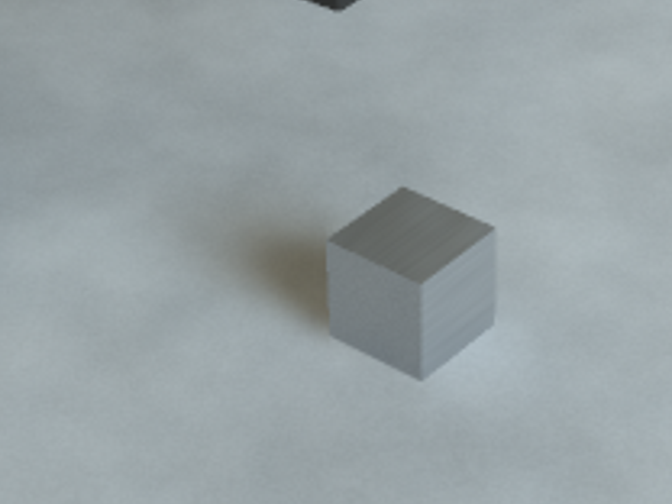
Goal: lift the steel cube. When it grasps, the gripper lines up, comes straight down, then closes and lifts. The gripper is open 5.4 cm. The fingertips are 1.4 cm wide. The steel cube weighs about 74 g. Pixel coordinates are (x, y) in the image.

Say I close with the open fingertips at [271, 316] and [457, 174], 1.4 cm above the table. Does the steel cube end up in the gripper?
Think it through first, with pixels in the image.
Way in: clear.
The fingers overlap it by 0.7 cm from their tips.
Width at the pads: 2.0 cm
Once gripped, the pads press on it head-on.
Weight: about 74 g
Center of mass: [412, 282], 0.8 cm horizontally from the middle of where it's gripped
The pads can hold that.
Answer: Yes
